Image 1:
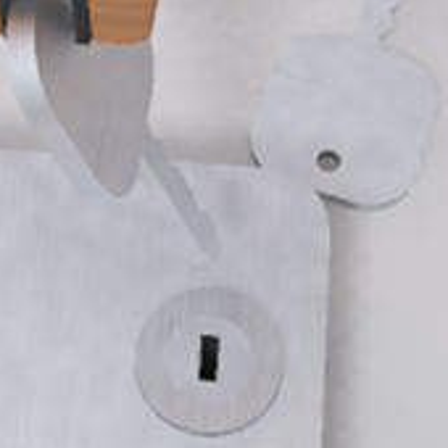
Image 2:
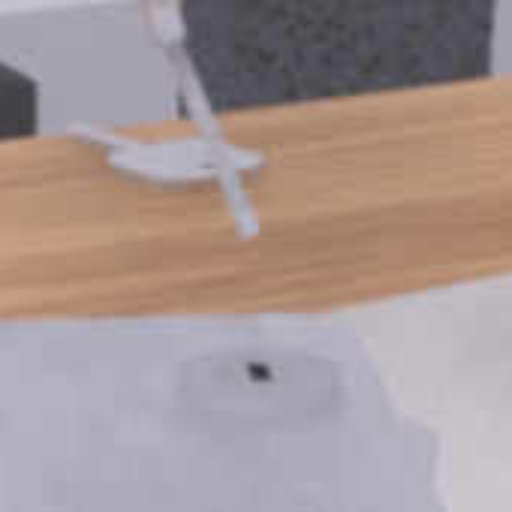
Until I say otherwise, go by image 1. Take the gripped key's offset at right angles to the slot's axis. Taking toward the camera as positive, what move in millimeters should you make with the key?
9.0 mm

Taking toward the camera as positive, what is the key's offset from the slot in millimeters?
-9.0 mm

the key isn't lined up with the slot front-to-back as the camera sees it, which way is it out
back, away from the camera

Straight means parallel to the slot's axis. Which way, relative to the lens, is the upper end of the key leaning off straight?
Away from the lens

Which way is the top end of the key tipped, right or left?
It's tipped left.
